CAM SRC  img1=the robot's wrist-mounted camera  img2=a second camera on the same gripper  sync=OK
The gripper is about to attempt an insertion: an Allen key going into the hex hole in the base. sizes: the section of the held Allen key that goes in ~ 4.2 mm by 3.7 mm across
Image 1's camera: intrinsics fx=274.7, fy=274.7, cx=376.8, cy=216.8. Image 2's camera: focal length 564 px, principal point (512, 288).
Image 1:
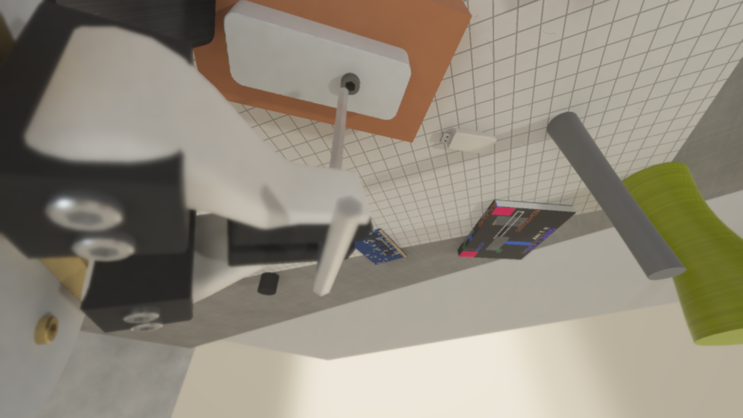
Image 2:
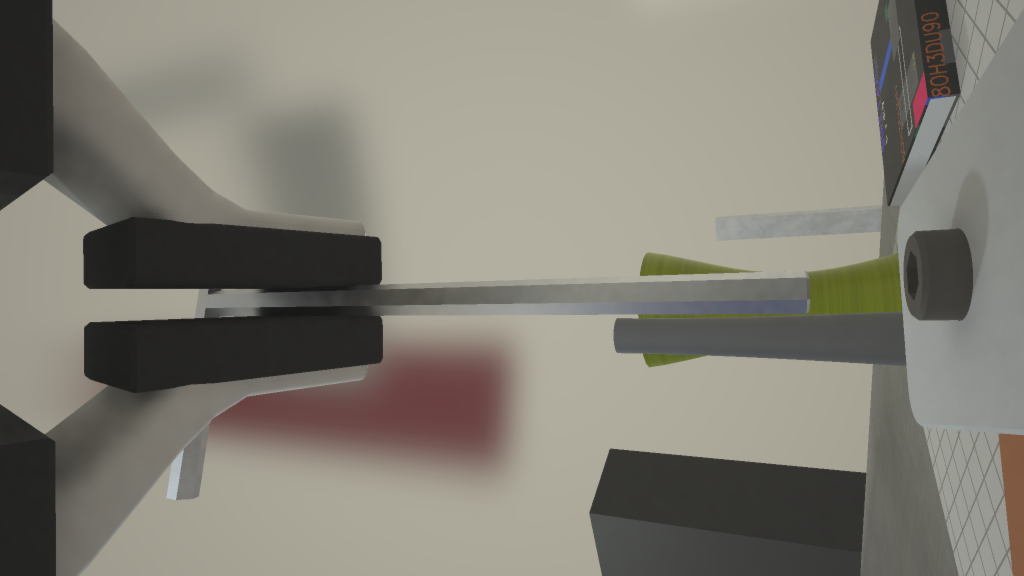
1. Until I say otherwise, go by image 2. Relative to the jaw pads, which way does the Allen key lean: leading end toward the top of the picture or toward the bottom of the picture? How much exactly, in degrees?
0°
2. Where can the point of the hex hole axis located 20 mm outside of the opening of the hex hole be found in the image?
(692, 281)
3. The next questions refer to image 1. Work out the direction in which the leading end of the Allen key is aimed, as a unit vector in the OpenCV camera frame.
[-0.02, -0.80, 0.60]
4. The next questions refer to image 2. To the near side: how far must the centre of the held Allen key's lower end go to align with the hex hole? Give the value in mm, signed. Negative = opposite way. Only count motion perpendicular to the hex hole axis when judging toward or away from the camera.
-3.1
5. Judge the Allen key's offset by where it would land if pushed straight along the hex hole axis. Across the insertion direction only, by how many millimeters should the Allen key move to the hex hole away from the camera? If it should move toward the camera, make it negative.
+3.1 mm
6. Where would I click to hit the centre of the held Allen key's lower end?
(808, 291)
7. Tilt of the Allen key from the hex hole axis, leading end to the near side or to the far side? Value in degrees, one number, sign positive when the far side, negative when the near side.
0
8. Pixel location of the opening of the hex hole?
(912, 275)
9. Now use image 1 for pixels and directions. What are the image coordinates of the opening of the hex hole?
(350, 86)
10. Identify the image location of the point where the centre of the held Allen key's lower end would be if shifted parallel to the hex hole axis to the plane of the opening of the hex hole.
(344, 80)
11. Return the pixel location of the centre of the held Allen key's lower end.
(343, 91)
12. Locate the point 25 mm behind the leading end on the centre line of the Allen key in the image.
(339, 128)
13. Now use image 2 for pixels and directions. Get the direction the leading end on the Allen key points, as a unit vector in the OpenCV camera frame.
[0.91, -0.02, -0.41]
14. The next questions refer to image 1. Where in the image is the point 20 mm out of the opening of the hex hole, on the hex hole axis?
(348, 112)
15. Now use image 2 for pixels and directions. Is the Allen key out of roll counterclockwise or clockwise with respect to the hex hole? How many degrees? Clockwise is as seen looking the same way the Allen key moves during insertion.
1° clockwise
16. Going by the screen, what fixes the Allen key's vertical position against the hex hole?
Bring it higher
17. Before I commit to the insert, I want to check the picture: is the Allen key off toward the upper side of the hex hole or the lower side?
It's off toward the lower side in the picture.
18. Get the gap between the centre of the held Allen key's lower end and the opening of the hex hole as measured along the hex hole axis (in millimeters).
8.9
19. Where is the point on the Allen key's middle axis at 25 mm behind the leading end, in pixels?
(562, 296)
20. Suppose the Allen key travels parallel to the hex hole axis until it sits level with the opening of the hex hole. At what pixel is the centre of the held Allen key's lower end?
(920, 289)
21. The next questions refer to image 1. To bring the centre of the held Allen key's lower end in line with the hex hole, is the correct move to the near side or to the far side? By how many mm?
2.2 mm to the far side
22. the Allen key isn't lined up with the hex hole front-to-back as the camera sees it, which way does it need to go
back, away from the camera
